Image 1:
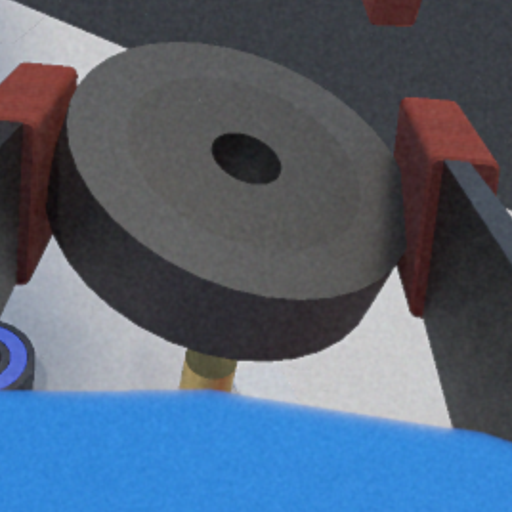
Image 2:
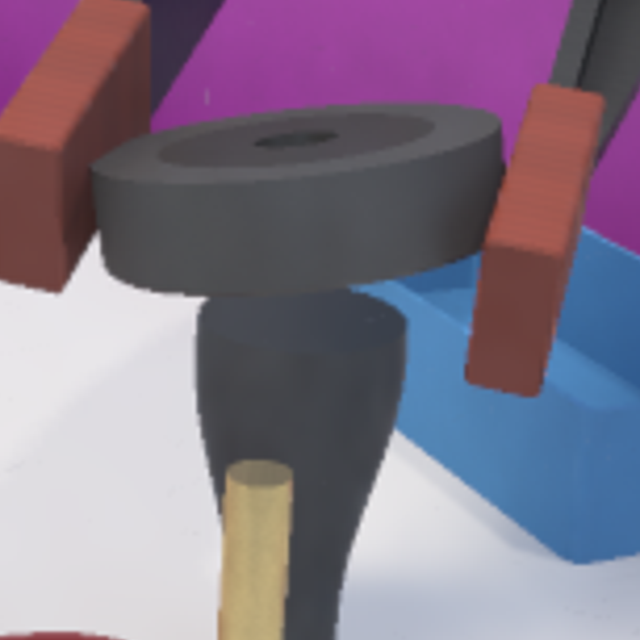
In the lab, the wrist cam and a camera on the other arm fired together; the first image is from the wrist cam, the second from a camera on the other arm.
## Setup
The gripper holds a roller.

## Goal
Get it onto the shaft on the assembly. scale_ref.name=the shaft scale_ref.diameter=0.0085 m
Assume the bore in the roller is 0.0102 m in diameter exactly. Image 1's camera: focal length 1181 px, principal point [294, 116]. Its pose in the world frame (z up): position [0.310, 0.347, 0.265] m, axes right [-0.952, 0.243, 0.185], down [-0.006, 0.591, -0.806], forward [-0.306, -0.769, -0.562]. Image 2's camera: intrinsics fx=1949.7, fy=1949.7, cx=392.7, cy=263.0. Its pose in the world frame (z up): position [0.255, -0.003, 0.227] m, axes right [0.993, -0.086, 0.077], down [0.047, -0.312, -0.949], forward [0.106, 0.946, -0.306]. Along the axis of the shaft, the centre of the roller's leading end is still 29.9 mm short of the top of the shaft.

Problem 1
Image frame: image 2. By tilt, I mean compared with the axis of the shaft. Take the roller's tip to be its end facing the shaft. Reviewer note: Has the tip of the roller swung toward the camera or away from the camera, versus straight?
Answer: The tip has swung 5° toward the camera.

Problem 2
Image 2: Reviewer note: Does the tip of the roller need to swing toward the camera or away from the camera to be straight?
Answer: The tip needs to swing 5° away from the camera.

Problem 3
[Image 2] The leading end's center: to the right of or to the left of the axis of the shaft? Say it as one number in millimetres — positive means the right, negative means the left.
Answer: 4.1

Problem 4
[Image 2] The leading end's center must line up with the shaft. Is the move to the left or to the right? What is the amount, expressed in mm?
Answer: Left, 4.1 mm

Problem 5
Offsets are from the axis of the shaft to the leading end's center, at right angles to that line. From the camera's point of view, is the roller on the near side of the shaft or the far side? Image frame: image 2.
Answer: The far side.

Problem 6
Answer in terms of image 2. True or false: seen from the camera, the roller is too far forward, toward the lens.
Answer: False
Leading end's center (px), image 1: [215, 224]
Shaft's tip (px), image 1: [211, 358]
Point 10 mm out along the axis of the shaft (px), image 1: [220, 314]
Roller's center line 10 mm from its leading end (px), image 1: [239, 174]
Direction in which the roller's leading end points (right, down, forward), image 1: [-0.36, 0.74, 0.57]
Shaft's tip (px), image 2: [259, 473]
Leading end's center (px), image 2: [307, 245]
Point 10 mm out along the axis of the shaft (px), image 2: [264, 399]
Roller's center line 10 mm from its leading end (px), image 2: [298, 164]
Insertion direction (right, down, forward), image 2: [-0.08, 0.95, 0.31]
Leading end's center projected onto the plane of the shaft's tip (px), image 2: [292, 469]
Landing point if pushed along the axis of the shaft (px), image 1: [187, 368]
